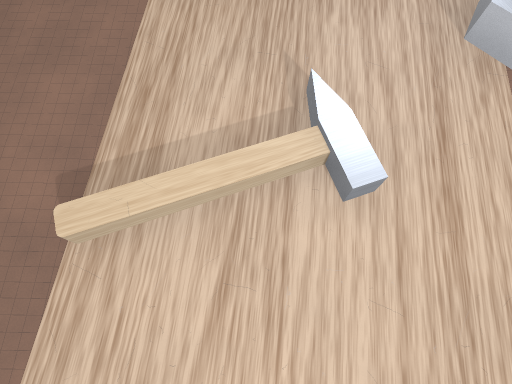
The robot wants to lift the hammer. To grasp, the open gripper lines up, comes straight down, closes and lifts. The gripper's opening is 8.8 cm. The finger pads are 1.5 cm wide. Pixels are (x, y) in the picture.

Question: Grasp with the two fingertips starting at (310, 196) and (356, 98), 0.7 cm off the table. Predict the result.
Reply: It's held firmly, and lifts cleanly.
